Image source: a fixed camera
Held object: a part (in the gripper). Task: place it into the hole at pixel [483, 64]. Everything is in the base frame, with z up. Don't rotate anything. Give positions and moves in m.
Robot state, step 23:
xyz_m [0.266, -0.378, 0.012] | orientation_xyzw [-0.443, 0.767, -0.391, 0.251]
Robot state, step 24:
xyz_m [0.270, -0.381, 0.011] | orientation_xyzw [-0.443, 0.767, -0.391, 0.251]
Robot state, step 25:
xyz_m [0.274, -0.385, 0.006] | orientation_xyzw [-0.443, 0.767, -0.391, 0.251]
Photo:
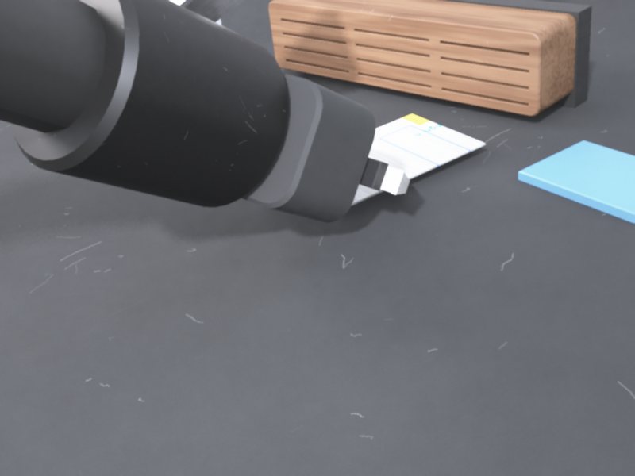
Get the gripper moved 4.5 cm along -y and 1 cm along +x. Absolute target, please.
[0.284, -0.430, 0.006]
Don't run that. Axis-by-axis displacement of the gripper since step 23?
[0.008, -0.007, -0.006]
